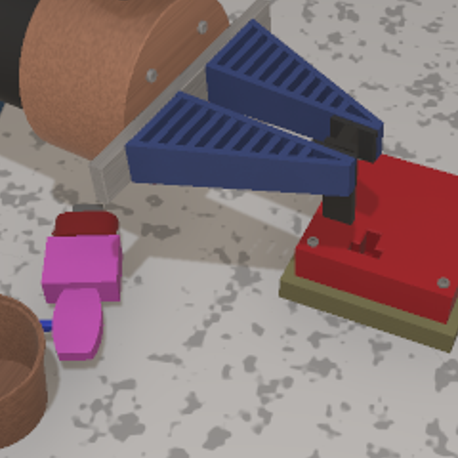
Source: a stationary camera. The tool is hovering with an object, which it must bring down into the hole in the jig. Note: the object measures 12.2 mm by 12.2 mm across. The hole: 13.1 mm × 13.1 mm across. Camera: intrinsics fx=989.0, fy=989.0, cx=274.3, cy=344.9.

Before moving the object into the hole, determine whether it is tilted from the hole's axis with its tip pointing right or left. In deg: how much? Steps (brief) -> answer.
Tip at (342, 210)
30 mm back along its center line: (344, 151)
If it were straight, that would be at (347, 152)
The difference has a component of 3.3 px left
At about 2.73 px/mm, that's 3.3 / 2.73 = 1.2 mm
Its top leans asin(1.2 / 30) = 2° that way, so its tip points right
Final answer: 2° right
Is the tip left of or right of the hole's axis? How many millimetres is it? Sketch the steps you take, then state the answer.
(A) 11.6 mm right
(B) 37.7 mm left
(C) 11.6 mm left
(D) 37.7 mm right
Tip at (342, 210), hole at (368, 242)
Gap along the axis ≈ 19.6 mm
Pushed straight in, it lands at (339, 244)
Its miss has a component of 28.5 px left
Scale that way ≈ 2.46 px/mm
Offset = 28.5 / 2.46 = 11.6 mm
Final answer: C
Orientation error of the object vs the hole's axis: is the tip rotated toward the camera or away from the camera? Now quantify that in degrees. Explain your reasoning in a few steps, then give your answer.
If it were straight, the object would be seen about 45° from end-on
It's seen about 45° from end-on
Its top leans 45 - 45 = 0°
Final answer: 0°
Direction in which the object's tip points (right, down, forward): [0.03, 0.61, 0.79]
